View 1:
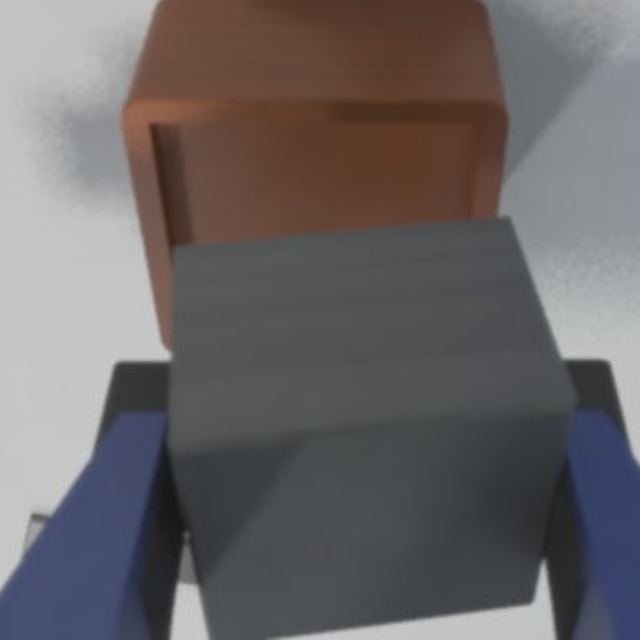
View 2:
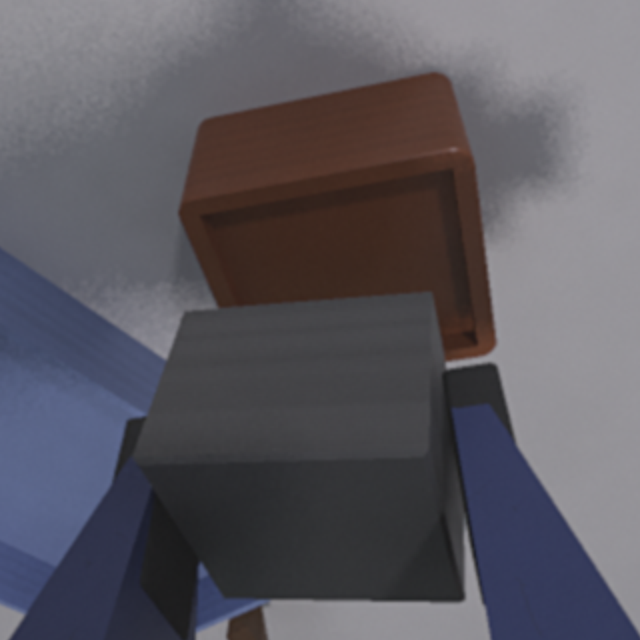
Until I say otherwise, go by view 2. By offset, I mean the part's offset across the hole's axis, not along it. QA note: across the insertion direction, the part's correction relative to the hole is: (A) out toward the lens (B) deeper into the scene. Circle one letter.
A
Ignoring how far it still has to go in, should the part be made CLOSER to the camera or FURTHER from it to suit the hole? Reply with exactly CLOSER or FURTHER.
CLOSER
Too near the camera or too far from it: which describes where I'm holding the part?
Too far from it.
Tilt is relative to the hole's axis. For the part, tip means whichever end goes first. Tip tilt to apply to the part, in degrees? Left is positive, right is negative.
+7°
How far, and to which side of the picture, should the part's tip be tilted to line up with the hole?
7° to the left
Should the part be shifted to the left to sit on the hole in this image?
No
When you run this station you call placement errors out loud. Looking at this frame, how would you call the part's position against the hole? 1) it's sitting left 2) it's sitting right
1
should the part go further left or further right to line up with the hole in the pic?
further right
